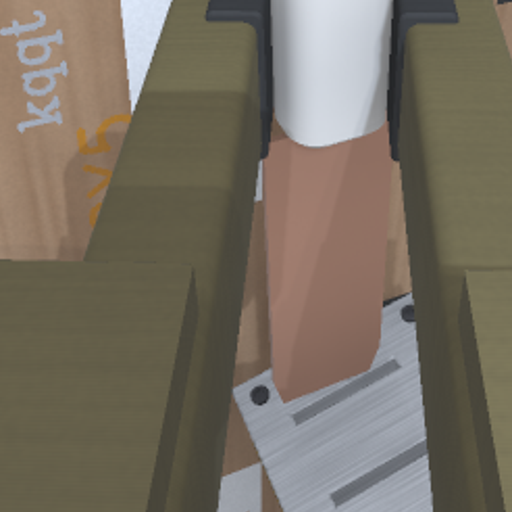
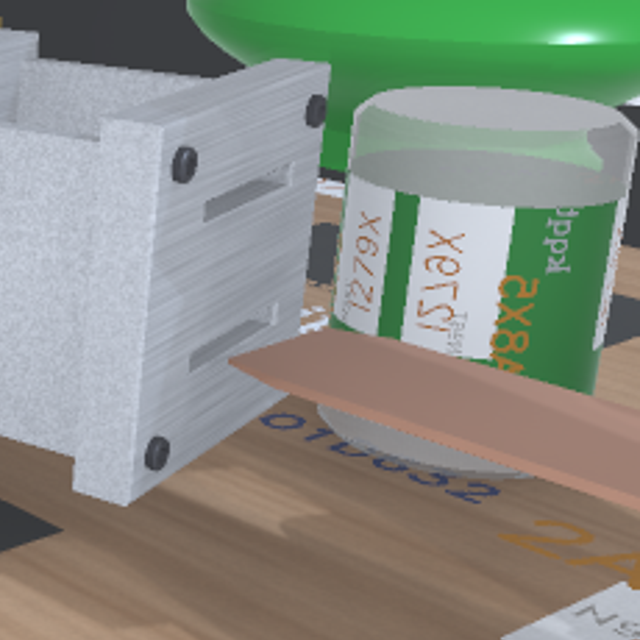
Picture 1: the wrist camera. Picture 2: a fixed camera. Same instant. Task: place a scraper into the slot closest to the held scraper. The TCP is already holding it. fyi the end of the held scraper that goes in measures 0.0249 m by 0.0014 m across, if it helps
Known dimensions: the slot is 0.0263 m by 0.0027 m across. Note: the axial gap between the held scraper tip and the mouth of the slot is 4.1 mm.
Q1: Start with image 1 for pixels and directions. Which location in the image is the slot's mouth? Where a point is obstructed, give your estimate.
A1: (345, 389)
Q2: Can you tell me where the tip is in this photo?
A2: (326, 385)
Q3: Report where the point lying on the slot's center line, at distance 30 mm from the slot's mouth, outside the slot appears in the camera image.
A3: (320, 310)
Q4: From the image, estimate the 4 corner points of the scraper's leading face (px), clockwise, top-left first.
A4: (283, 400), (367, 368), (368, 370), (284, 403)
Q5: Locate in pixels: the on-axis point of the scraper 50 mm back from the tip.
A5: (328, 216)
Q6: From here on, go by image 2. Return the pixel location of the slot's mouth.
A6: (235, 339)
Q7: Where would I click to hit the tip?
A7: (277, 344)
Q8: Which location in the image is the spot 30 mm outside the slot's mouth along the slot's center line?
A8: (489, 396)
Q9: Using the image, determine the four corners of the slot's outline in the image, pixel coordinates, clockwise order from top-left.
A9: (191, 355), (277, 305), (274, 324), (189, 376)
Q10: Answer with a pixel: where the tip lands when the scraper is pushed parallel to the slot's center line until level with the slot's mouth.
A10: (246, 337)
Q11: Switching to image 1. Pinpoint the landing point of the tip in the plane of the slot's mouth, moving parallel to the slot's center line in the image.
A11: (330, 395)
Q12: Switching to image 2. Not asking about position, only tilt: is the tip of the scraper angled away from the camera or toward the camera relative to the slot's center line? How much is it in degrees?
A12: Away, 12°
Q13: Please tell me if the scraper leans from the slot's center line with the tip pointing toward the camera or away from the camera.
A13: Away
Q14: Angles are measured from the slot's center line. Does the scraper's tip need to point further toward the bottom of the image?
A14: Yes
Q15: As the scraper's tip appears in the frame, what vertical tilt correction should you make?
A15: Tip tilted down
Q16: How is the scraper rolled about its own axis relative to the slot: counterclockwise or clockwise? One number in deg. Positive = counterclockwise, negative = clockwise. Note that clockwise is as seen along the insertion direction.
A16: 0
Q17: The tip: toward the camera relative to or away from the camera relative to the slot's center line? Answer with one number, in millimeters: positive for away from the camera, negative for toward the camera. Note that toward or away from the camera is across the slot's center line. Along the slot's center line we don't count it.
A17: 3.7
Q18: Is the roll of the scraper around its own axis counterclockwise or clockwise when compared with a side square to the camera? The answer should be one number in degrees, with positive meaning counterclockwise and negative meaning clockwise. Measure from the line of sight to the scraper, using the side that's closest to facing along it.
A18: 21
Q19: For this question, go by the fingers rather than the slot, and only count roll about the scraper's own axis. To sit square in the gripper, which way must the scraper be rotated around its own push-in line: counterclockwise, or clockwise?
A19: It must be rotated clockwise, by 26 degrees.
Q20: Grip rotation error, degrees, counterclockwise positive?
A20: +26°
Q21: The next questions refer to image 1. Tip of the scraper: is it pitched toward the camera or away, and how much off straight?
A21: Toward, 2°
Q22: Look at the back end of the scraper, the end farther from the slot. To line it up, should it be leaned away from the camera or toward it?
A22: Toward it
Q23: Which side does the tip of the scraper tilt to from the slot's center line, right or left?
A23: Left
